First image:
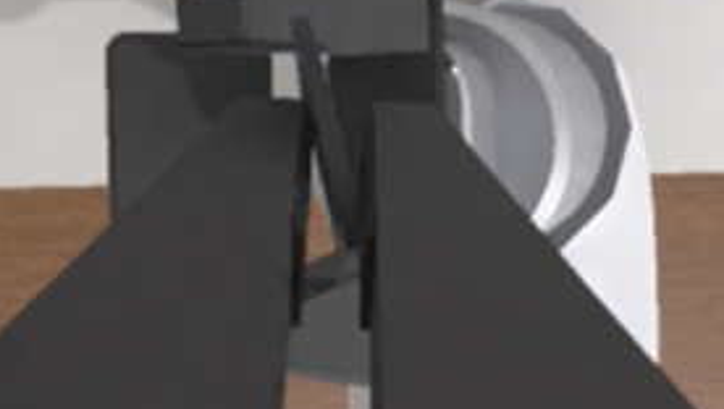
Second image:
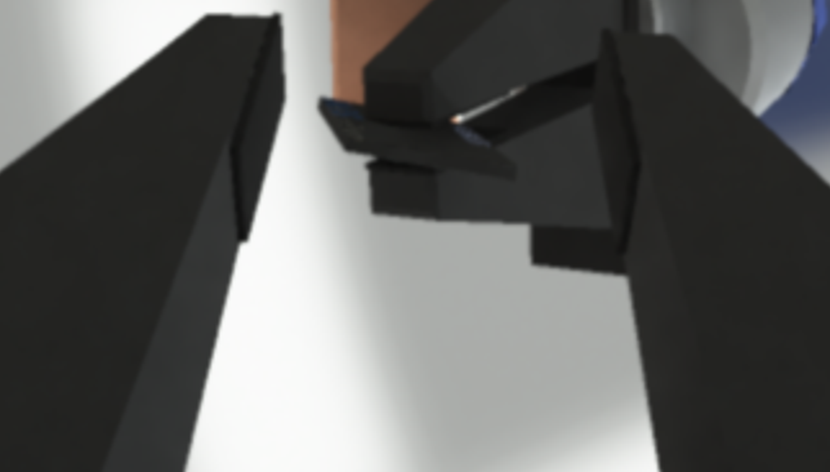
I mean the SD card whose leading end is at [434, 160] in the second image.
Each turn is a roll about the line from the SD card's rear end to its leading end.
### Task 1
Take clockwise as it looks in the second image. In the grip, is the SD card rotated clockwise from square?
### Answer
yes

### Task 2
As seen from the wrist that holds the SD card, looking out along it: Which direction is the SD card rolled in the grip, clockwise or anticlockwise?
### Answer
anticlockwise

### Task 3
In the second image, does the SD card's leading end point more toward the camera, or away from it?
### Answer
toward
